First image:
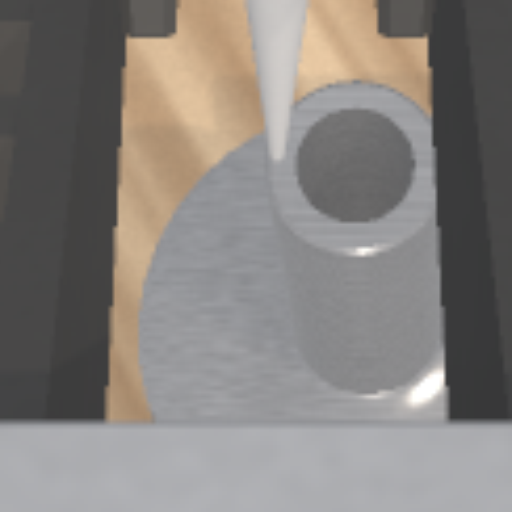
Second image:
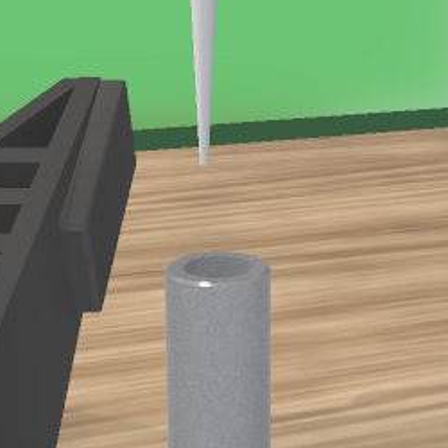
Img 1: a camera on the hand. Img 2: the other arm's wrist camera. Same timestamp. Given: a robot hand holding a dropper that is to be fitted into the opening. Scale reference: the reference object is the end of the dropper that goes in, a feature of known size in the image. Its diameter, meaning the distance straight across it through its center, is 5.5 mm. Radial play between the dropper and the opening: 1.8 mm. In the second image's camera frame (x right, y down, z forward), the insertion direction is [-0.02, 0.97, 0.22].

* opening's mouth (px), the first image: x=355, y=165
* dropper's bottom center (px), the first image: x=276, y=153
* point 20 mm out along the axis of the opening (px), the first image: x=348, y=77
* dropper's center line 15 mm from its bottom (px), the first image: x=276, y=79
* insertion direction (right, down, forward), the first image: [0.05, 0.46, 0.89]
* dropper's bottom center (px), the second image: x=204, y=164
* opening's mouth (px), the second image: x=217, y=266
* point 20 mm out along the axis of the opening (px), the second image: x=216, y=117
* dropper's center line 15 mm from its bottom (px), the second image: x=203, y=54
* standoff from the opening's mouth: 12.4 mm
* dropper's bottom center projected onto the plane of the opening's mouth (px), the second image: x=205, y=253
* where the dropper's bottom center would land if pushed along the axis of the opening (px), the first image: x=285, y=203

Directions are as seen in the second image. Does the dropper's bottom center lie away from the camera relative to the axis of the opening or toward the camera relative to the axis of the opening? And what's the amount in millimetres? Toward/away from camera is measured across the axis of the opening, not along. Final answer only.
5.9 mm away

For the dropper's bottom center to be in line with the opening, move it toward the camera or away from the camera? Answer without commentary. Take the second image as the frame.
toward

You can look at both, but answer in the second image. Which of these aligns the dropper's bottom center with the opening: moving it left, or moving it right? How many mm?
1.7 mm right

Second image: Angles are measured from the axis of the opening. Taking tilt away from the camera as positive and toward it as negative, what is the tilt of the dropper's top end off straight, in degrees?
-3°
